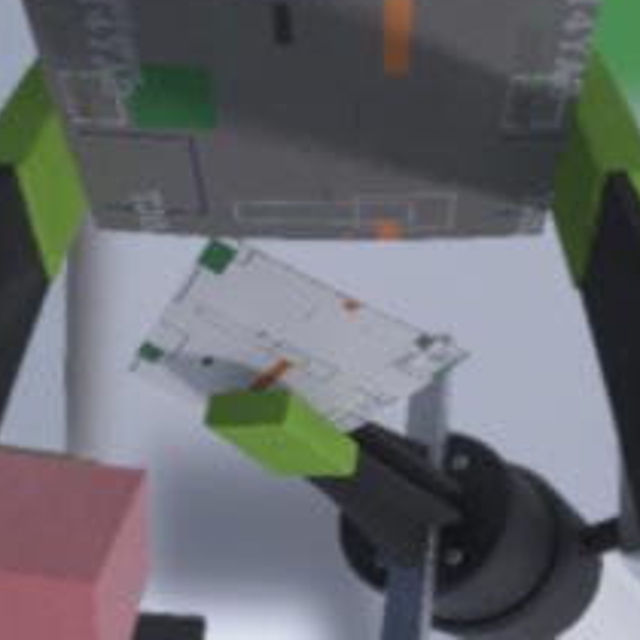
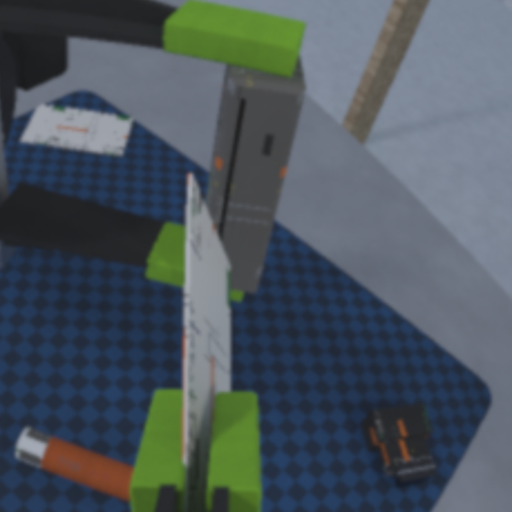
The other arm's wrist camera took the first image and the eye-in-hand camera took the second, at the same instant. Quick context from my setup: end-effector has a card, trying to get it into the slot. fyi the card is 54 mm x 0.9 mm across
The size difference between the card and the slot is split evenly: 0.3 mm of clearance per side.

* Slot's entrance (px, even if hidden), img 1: x=350, y=225
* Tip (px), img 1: x=347, y=297
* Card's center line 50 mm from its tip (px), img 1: x=258, y=377
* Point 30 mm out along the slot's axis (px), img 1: x=351, y=313
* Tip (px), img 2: x=212, y=226
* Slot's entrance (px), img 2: x=228, y=184
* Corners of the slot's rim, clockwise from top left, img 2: x=240, y=101, x=245, y=102, x=219, y=254, x=214, y=253
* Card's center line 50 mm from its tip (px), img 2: x=211, y=425
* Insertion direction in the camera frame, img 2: [0.02, -0.72, 0.69]
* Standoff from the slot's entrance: 18 mm
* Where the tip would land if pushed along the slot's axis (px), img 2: x=215, y=185
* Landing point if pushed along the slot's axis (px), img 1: x=346, y=242

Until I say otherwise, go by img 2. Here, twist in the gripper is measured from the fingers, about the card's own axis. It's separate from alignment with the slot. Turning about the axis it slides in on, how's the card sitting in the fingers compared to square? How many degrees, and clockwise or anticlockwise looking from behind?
8 degrees anticlockwise

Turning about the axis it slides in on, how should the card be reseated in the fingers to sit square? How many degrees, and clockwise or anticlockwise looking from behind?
8 degrees clockwise

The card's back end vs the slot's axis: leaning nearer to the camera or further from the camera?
Further

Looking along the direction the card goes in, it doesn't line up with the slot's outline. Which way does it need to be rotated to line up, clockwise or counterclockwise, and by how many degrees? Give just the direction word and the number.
clockwise 16

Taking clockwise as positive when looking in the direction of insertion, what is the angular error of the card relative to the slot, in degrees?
-16°

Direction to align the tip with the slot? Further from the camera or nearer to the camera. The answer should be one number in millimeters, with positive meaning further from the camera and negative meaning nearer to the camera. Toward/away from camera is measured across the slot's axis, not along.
0

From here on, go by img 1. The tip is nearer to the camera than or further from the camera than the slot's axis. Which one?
Nearer

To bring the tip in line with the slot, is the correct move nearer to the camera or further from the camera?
Further
